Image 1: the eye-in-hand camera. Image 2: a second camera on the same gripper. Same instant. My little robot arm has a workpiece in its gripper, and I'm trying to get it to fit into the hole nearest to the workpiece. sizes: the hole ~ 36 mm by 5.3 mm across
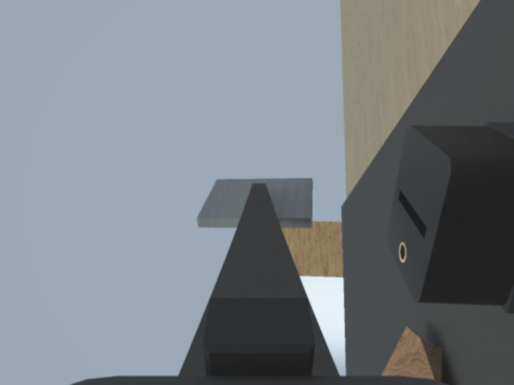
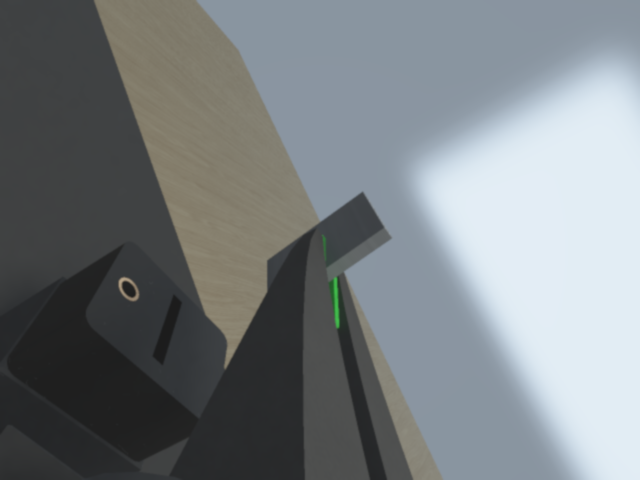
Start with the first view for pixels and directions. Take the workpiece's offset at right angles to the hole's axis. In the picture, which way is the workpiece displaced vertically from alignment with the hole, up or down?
Up

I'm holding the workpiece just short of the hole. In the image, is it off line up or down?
up

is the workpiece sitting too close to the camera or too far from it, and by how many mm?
too close to the camera, 4.2 mm

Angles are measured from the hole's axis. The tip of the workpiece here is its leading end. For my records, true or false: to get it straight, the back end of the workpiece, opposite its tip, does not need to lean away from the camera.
True
